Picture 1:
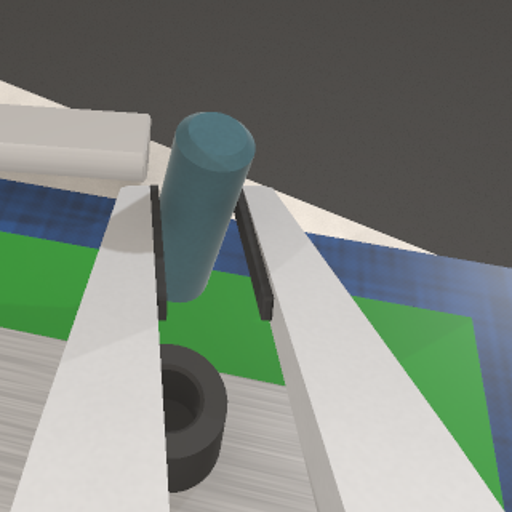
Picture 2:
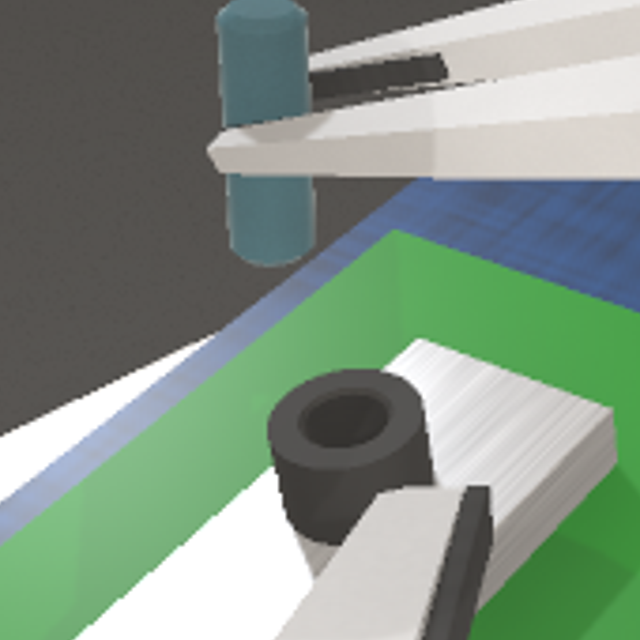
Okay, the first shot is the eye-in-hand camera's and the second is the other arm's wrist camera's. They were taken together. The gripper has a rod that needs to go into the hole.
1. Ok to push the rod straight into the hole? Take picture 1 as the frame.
Not yet. Swing the rod's upper end 7.5° left and 2.9° to the far side, pivoting on its bottom. Move the rod 0.6 mm right and 7.5 mm to the near side. Then guide it straight in.

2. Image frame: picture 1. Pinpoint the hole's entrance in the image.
(168, 397)

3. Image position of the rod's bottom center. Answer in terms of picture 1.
(173, 277)

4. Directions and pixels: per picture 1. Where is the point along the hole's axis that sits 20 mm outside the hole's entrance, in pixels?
(172, 345)

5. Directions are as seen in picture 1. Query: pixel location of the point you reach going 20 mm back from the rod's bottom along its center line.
(193, 214)

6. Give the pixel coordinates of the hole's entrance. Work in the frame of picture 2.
(345, 417)

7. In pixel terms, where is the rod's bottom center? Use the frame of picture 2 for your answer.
(272, 251)

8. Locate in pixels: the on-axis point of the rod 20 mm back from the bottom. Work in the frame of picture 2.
(267, 133)

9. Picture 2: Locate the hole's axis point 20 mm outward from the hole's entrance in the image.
(327, 317)

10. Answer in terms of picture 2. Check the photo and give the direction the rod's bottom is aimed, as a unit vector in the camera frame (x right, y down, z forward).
[-0.08, 0.88, 0.47]

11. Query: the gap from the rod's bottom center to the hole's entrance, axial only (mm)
30.9

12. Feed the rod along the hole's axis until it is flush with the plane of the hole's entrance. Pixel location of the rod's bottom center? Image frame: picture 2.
(303, 408)

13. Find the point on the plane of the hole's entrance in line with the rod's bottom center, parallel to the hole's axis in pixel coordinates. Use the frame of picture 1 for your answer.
(167, 363)
